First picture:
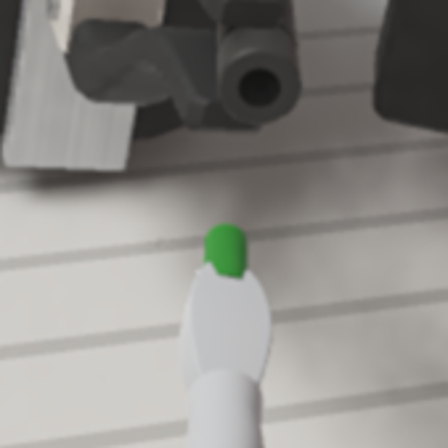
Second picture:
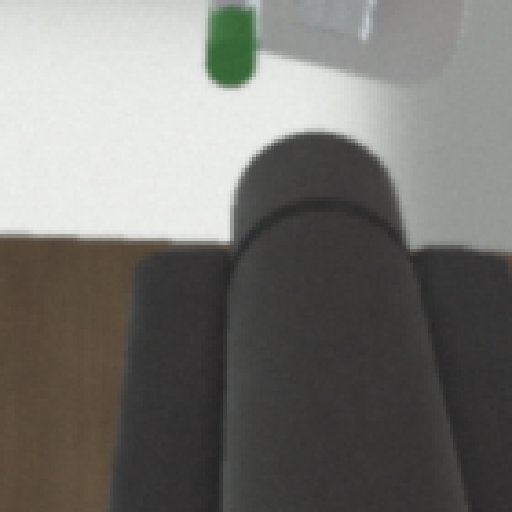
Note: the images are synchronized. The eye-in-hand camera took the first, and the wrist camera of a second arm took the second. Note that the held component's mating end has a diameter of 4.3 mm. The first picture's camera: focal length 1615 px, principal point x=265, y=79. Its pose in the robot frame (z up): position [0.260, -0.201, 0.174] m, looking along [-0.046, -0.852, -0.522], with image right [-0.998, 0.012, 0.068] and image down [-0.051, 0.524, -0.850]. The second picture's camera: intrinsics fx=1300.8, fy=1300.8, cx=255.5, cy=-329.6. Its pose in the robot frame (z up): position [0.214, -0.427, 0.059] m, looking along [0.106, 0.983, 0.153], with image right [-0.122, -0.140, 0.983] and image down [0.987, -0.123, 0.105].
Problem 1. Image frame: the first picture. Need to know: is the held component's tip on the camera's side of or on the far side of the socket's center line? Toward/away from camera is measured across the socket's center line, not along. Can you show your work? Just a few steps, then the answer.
The first picture: tip at x=225, y=241, socket at x=259, y=87
The second picture: tip at x=231, y=64, socket at x=314, y=206
Let g be the gap along the axis, d the offset away from the first picture's camera, and s the offset to the right in the first picture
s ≈ -3.9 mm
In the first picture it looks 15.1 mm out along the axis: 0.41 g + 0.91 d + 0.02 s = 15.1
In the second picture it looks -5.5 mm across the axis (right is positive): -0.96 d + 0.29 s = -5.5
Solving: g = 26.9 mm, d = 4.6 mm
Answer: Far side
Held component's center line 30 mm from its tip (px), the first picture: x=225, y=420
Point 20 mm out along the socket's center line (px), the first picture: x=262, y=167
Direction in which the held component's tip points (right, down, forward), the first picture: [-0.02, -0.40, 0.91]
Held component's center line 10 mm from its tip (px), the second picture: x=232, y=17
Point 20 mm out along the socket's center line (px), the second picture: x=300, y=65
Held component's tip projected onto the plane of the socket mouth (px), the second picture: x=224, y=254
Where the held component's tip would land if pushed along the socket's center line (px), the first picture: x=225, y=124
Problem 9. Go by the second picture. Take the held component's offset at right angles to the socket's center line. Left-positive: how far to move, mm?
-5.3 mm
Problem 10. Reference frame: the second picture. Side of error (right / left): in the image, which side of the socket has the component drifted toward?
Left
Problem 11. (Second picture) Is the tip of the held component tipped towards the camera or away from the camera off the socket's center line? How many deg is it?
0°
